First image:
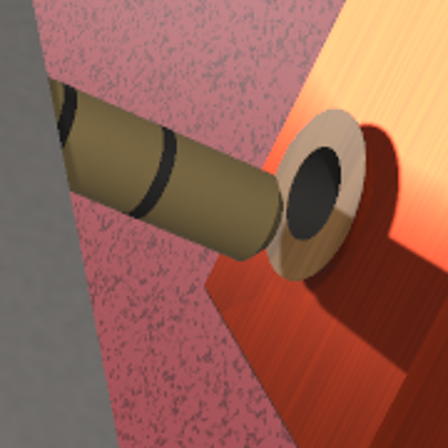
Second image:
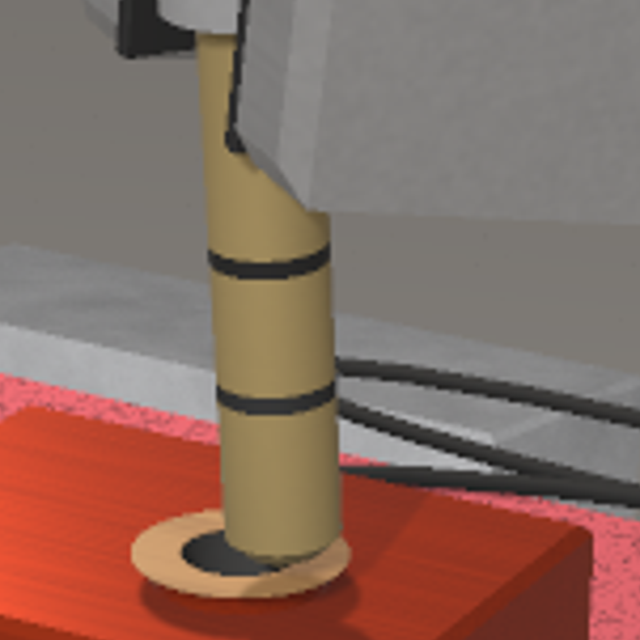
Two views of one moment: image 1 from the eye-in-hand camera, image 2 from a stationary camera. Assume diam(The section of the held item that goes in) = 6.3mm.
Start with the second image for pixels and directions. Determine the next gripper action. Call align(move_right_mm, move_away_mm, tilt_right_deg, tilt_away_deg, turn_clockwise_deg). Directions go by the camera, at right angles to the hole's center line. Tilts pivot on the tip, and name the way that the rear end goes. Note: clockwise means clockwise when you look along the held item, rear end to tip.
align(-2.4, 2.8, 3, 1, 0)
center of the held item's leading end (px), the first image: (265, 221)
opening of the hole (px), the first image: (313, 193)
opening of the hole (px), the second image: (240, 553)
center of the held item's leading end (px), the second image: (284, 547)
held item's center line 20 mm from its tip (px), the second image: (266, 194)
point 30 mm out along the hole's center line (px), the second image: (243, 15)
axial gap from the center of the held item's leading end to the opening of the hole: 2 mm
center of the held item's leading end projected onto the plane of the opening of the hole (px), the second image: (283, 574)
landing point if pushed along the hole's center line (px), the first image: (284, 228)
